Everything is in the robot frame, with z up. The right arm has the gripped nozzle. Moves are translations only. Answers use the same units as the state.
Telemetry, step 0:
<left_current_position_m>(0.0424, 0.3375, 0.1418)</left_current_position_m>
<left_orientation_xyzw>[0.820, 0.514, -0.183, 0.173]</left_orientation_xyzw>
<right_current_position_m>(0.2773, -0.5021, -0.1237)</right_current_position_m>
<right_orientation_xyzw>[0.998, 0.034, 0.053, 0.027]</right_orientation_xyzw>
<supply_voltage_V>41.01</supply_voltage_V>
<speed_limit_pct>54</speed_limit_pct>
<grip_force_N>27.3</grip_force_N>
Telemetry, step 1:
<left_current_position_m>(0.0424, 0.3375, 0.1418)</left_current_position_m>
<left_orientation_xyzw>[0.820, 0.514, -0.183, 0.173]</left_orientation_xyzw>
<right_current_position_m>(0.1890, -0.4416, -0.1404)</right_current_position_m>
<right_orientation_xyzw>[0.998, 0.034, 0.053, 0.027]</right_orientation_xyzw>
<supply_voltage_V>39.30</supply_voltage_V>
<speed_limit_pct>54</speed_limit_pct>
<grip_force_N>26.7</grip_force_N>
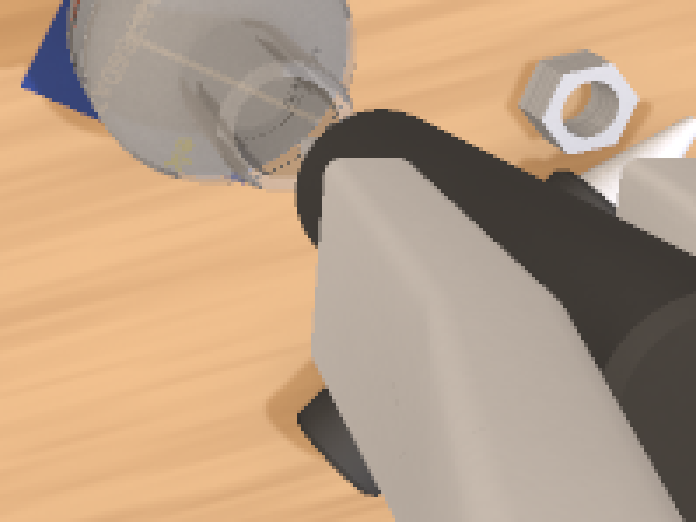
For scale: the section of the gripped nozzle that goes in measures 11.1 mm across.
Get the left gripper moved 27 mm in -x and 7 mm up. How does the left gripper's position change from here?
(-0.0270, 0.0000, 0.0070)
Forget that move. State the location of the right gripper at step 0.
(0.2773, -0.5021, -0.1237)
